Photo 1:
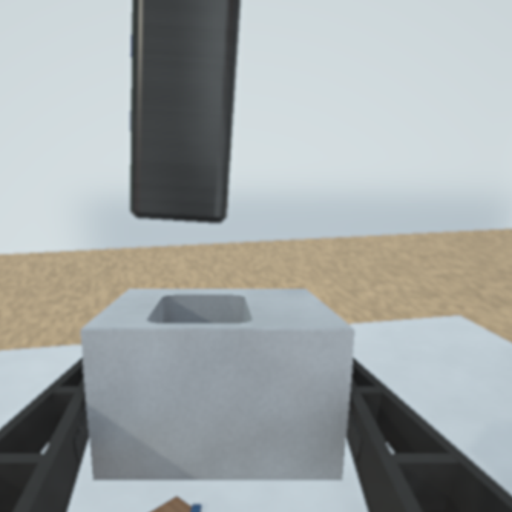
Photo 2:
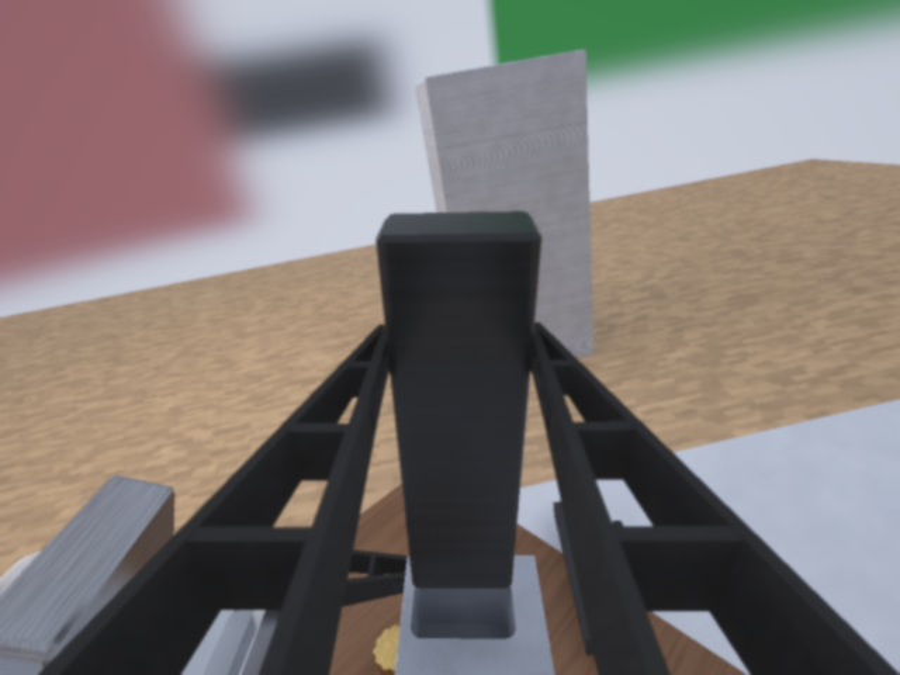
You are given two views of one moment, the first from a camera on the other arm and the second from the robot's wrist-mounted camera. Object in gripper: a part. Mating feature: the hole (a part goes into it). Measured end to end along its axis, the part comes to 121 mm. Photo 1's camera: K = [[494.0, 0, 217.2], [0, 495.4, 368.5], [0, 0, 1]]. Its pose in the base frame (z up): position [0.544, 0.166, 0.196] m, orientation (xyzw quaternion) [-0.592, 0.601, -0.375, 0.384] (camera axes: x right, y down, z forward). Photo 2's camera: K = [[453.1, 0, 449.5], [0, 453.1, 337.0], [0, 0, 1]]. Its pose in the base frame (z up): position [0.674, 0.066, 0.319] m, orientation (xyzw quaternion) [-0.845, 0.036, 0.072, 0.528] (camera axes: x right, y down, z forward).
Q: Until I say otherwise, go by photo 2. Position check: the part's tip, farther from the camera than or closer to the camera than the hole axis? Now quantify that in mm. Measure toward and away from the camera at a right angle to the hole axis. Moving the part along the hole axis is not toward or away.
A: 3.8 mm farther

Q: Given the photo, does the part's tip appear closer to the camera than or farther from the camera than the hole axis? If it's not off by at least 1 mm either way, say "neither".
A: Farther

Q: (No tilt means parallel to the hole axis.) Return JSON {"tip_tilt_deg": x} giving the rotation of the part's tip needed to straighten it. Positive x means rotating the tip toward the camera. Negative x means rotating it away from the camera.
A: {"tip_tilt_deg": 3.6}

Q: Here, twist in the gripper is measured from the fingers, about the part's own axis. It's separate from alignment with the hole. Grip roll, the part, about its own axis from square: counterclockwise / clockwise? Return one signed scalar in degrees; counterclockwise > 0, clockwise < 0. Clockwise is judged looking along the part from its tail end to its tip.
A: 0.0

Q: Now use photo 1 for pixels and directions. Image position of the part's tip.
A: [183, 220]

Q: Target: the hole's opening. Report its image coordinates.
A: [201, 306]

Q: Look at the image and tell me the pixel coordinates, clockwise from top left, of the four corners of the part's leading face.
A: [134, 218], [155, 218], [219, 222], [220, 224]

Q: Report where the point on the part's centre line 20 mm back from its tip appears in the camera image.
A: [187, 117]

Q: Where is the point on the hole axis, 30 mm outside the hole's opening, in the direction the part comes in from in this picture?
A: [200, 163]

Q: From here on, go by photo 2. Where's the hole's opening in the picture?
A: [462, 608]

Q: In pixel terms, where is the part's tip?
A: [461, 564]

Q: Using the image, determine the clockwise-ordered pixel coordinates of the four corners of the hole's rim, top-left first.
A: [414, 580], [510, 580], [517, 638], [409, 638]

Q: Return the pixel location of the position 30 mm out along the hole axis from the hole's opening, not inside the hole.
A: [462, 551]

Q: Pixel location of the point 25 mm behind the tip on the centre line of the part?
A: [461, 517]

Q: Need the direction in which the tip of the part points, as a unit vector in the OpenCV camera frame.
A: [0.02, 0.86, 0.51]

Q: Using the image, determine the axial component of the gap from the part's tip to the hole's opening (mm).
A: 18.6

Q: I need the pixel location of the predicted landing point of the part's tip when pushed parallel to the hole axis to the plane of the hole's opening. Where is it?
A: [462, 597]

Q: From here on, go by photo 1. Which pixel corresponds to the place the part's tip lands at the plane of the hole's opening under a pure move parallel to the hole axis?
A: [184, 307]
